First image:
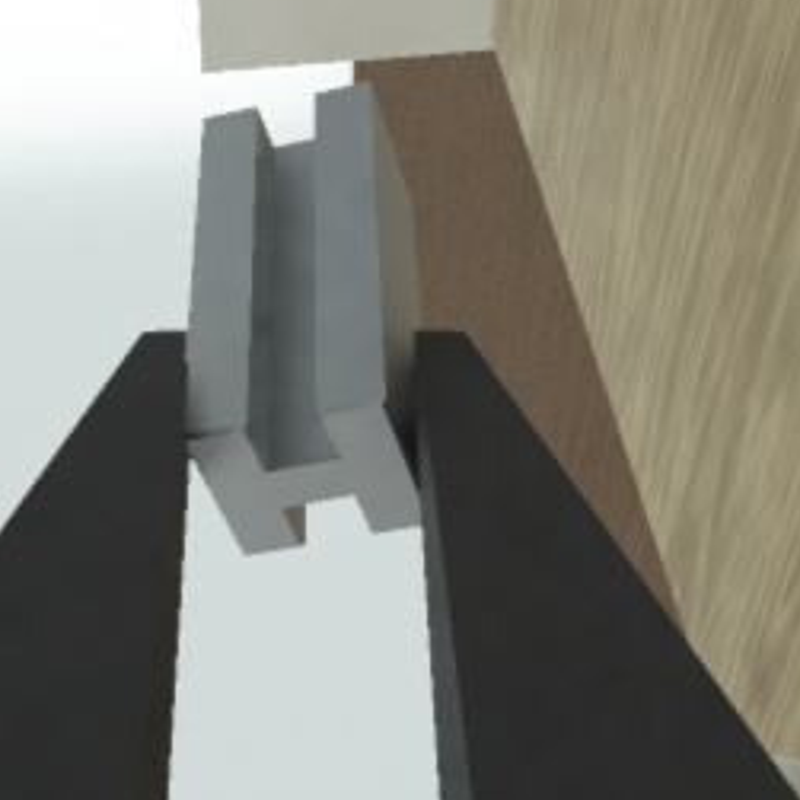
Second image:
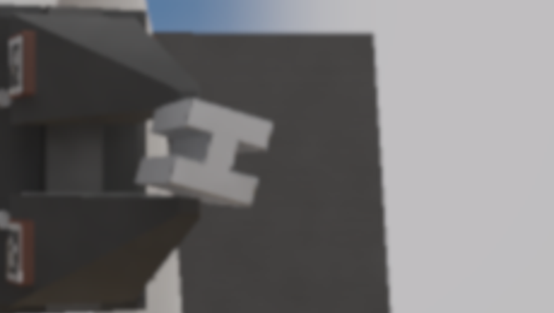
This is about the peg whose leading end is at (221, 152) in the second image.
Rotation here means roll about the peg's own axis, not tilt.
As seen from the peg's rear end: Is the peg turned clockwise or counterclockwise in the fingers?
Counterclockwise

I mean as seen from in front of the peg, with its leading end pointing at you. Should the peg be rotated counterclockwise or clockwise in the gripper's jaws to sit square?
Counterclockwise
